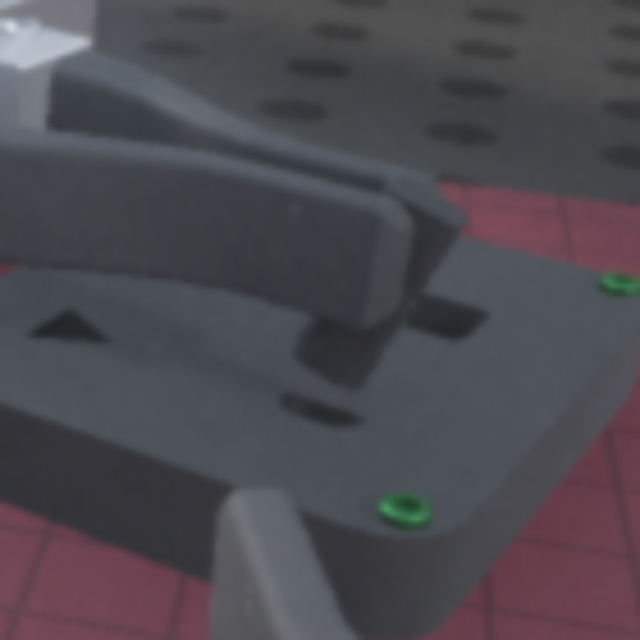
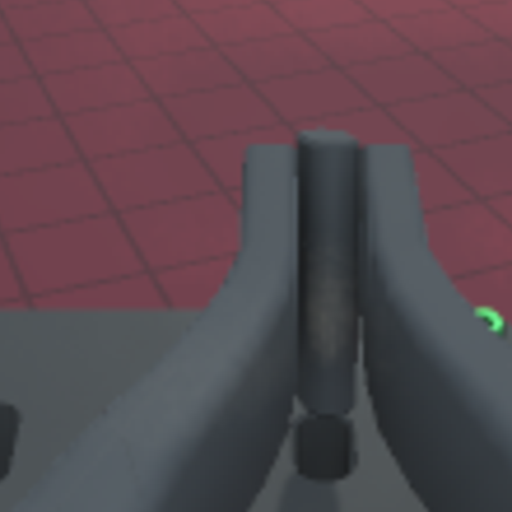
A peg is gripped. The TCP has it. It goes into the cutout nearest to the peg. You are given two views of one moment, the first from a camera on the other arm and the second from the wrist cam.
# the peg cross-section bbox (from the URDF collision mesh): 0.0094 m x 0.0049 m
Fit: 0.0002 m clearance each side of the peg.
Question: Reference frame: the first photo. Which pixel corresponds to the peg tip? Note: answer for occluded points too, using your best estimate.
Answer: [326, 368]
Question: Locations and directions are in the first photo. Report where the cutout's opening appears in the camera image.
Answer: [320, 410]
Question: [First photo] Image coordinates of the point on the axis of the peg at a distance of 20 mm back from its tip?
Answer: [408, 232]
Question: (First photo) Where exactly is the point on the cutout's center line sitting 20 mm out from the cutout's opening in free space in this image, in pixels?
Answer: [347, 252]
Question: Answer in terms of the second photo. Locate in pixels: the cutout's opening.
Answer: [323, 444]
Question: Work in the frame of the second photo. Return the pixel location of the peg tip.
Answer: [324, 401]
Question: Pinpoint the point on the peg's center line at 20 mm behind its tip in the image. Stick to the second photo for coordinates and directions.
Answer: [327, 187]
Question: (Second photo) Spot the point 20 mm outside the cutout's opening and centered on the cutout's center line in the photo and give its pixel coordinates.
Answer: [327, 267]
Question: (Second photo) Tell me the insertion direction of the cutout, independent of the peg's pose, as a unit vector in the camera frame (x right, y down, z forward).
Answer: [0.00, 0.90, 0.43]
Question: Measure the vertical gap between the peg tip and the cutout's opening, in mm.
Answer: 5.4 mm
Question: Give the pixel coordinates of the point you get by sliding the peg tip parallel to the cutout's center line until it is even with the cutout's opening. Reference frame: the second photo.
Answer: [323, 445]
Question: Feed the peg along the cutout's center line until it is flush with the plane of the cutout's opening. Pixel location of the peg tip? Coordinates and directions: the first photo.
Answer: [319, 409]
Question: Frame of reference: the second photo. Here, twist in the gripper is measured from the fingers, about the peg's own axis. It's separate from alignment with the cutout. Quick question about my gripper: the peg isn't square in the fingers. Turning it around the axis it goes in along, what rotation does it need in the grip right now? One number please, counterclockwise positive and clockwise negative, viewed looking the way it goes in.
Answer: -9°
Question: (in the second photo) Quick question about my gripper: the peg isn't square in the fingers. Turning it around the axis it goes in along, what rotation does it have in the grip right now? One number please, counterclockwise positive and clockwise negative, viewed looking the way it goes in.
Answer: 9°
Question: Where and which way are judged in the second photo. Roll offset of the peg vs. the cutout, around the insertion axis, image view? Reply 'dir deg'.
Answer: ccw 8
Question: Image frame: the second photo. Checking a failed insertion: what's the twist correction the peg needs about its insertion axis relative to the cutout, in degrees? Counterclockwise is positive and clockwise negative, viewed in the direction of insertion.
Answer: -8°
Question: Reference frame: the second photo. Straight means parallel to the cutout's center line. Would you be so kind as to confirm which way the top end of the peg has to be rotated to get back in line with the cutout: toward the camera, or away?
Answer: Toward
